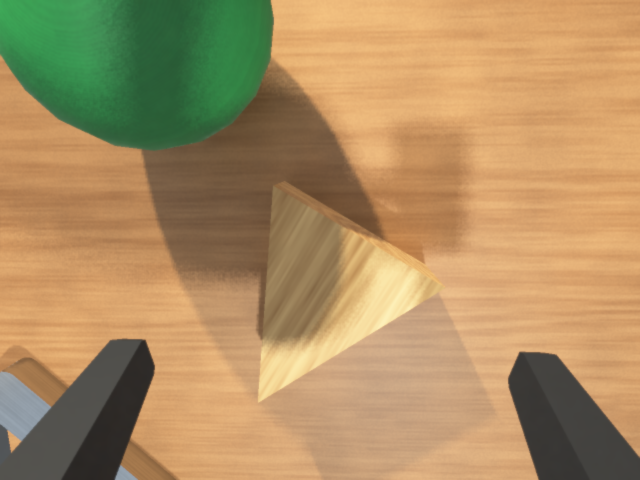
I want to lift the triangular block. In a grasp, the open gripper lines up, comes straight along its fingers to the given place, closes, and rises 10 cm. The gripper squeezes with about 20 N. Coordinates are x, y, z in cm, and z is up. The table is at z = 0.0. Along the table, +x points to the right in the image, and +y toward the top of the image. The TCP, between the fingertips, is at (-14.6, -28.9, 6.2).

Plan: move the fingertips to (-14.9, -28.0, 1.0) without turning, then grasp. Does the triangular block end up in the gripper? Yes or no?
Yes

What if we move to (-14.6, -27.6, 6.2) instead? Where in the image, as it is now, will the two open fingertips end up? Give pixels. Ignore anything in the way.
(146, 301) and (518, 313)

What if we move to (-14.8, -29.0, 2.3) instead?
(195, 300) and (453, 308)

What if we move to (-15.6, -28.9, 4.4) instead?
(142, 322) and (445, 331)
